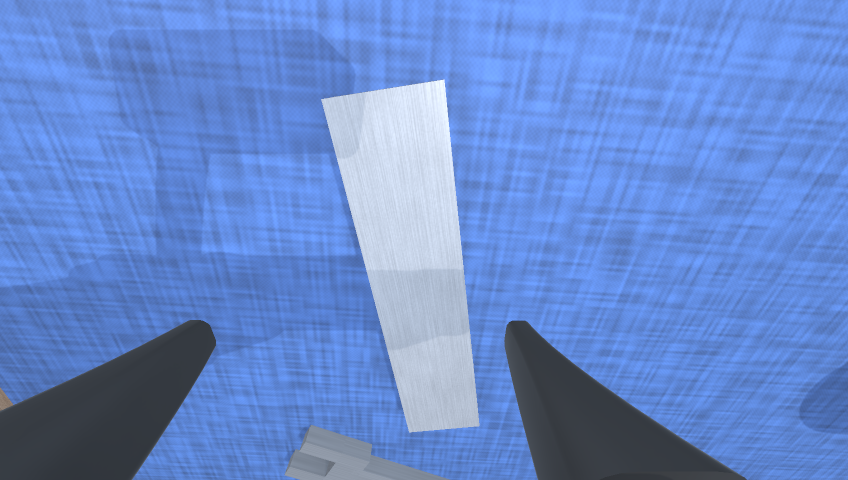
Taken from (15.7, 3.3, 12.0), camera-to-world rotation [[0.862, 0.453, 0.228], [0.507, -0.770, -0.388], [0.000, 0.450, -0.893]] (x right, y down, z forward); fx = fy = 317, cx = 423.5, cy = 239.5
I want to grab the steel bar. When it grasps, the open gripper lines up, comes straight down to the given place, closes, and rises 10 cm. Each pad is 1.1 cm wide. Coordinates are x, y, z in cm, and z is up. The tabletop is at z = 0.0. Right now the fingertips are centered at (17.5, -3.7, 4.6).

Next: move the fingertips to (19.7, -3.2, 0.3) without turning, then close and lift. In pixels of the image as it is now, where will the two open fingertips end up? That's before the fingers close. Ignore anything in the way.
(327, 275) and (532, 275)

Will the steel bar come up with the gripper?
Yes.

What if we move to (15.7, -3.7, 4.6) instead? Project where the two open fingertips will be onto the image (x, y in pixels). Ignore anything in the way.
(153, 310) and (458, 310)

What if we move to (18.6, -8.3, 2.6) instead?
(240, 382) and (451, 382)

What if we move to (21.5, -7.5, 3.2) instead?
(306, 405) and (519, 405)
